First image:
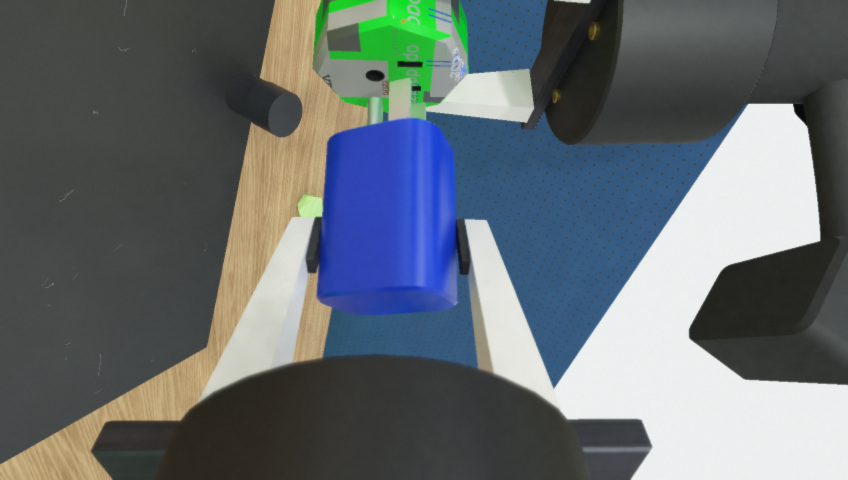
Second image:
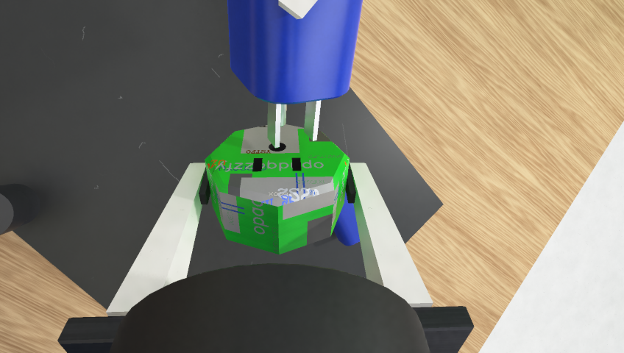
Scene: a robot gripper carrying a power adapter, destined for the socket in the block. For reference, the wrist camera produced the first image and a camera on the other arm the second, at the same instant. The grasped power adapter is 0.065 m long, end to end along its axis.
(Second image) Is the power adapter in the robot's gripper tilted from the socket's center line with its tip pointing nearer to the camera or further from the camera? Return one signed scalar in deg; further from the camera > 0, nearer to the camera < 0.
0

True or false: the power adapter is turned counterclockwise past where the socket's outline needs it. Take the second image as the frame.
True

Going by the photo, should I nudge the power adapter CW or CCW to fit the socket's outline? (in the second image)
Nudge it 23° CW.

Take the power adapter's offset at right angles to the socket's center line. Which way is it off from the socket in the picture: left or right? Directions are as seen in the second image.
Right

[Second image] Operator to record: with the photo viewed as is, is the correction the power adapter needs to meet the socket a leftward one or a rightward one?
Leftward

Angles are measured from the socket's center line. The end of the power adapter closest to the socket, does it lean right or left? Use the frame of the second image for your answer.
It leans left.

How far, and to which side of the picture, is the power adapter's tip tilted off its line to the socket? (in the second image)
3° to the left
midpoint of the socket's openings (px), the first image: [393, 76]
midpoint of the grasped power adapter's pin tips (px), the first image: [392, 96]
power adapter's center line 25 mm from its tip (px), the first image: [391, 169]
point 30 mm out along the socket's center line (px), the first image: [391, 162]
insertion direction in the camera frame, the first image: [0.00, -0.96, 0.28]
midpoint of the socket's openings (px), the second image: [277, 155]
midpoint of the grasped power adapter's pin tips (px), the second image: [285, 132]
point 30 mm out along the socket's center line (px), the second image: [275, 69]
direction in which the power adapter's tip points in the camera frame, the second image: [-0.09, 0.80, 0.59]
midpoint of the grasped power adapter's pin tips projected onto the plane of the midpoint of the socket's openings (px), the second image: [285, 155]
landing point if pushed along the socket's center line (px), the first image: [393, 70]

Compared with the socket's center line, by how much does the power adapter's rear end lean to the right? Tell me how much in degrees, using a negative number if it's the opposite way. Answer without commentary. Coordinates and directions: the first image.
0

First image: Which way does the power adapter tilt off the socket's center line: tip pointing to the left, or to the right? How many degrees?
0°
